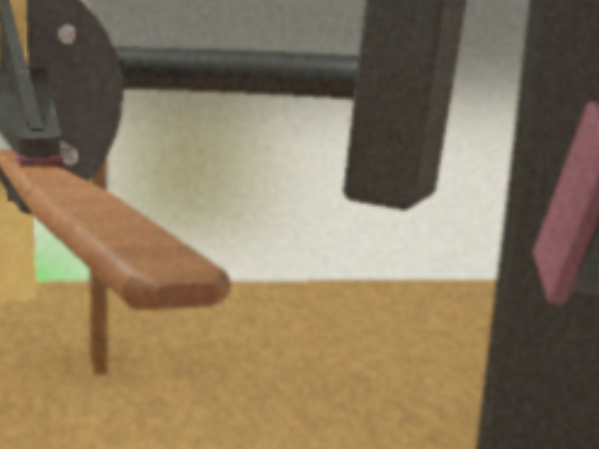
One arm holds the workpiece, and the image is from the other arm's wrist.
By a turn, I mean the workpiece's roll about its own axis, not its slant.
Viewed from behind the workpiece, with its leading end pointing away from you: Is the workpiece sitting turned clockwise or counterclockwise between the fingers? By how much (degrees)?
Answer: Counterclockwise, 2 deg
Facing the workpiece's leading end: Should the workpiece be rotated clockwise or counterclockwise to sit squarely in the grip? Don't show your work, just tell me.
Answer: Counterclockwise
